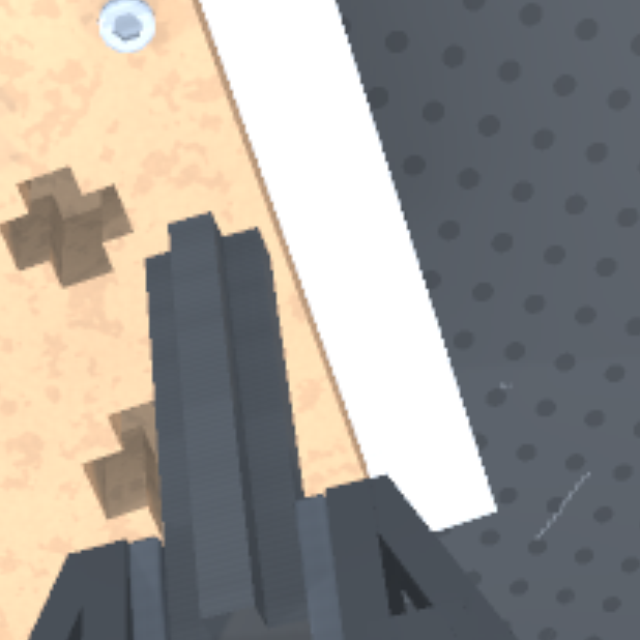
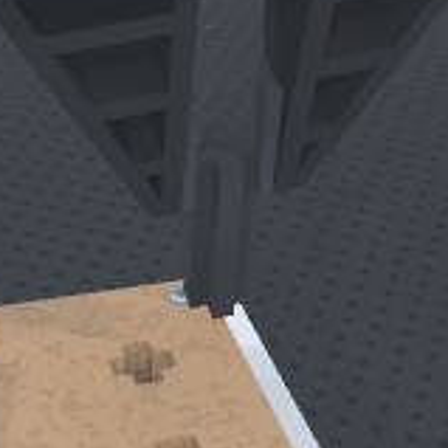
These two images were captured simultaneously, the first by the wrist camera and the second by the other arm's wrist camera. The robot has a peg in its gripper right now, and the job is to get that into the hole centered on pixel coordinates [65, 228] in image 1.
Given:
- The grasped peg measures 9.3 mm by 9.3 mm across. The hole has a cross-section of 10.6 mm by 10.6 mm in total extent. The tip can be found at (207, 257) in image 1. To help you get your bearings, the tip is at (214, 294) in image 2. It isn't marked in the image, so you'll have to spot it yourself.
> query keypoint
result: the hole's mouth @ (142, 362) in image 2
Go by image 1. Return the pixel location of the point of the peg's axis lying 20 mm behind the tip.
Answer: (229, 460)

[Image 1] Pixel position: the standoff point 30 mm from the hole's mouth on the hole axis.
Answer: (63, 413)

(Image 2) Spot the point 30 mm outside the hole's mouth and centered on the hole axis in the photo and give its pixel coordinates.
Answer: (144, 205)

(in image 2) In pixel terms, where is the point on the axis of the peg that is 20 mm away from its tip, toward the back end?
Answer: (219, 215)

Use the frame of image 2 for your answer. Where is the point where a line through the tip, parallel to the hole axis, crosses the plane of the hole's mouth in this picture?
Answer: (211, 355)

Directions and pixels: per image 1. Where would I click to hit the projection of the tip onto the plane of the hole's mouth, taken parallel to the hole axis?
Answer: (197, 193)

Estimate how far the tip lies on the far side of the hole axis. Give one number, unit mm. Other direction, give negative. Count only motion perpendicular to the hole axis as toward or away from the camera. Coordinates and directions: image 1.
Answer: -2.4

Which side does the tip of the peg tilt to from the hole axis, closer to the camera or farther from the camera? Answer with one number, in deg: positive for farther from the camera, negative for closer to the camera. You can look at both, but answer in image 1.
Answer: -19.2
